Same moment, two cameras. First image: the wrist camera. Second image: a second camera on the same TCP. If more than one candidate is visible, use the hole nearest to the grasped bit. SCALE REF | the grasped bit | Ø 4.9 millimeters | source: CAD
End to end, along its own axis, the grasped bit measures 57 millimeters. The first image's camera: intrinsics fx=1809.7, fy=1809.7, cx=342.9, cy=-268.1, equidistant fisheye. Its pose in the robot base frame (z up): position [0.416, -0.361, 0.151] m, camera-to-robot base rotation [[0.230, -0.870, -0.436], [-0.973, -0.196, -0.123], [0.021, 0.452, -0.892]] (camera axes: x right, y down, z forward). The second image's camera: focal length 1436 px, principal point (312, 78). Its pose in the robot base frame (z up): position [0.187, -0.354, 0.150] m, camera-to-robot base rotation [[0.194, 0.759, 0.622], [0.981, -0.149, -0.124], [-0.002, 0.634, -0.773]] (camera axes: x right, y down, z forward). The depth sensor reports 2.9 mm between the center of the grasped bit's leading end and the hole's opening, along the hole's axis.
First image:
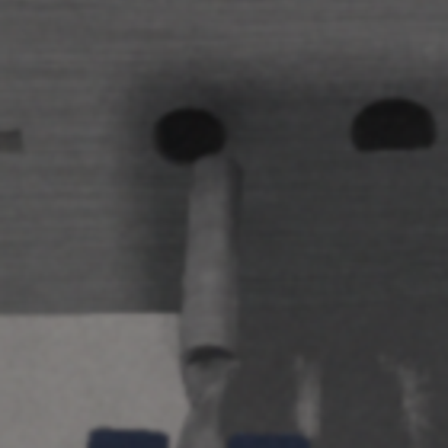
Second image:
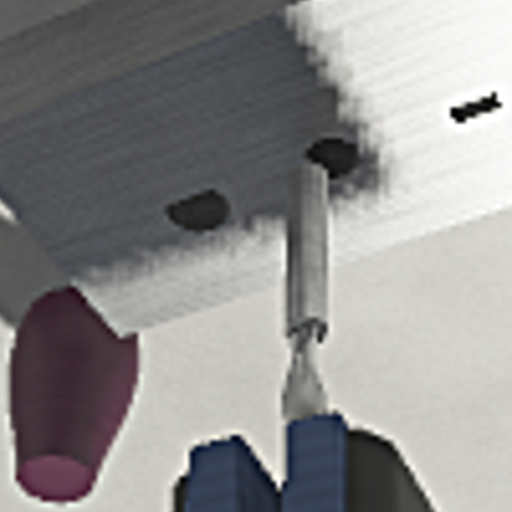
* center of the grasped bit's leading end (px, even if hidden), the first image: (217, 171)
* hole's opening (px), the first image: (190, 138)
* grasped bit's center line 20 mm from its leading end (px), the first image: (210, 321)
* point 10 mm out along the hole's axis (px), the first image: (185, 208)
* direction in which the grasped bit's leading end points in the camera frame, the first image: [-0.03, -0.45, 0.89]
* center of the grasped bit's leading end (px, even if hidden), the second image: (308, 173)
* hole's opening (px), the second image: (332, 160)
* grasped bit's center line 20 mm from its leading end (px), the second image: (306, 296)
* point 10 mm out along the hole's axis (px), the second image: (333, 217)
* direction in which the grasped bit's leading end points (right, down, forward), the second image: [0.01, -0.64, 0.77]
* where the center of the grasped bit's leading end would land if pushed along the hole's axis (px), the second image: (308, 157)
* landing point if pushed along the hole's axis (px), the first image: (218, 151)
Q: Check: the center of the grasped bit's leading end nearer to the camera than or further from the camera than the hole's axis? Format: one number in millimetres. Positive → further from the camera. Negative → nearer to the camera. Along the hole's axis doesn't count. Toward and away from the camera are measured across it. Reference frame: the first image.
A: 1
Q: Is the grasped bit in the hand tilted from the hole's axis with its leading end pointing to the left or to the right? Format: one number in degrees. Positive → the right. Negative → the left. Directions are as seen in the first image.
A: 0
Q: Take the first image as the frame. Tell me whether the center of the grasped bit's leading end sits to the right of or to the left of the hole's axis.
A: right
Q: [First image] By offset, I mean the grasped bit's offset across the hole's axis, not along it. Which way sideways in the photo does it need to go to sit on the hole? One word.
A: left
